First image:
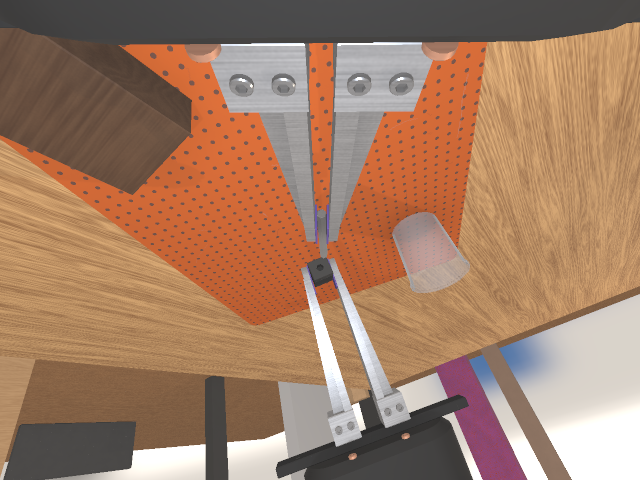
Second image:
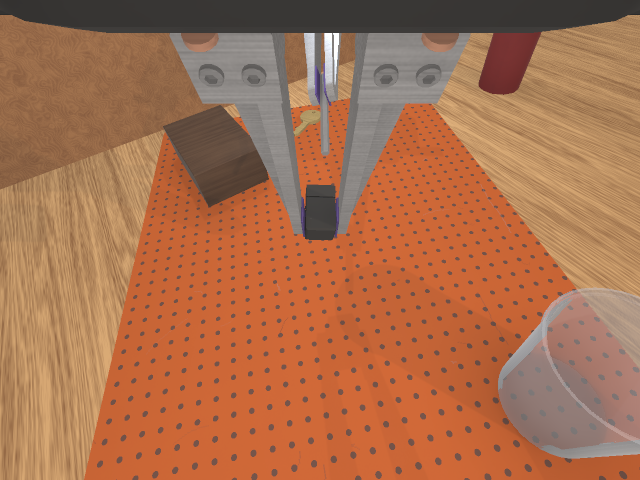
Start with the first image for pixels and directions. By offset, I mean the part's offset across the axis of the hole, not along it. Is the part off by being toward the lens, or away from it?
Away from the lens, 1 mm.
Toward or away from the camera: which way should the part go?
Toward the camera
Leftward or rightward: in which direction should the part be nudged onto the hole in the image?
Leftward
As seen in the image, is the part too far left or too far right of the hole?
Too far right
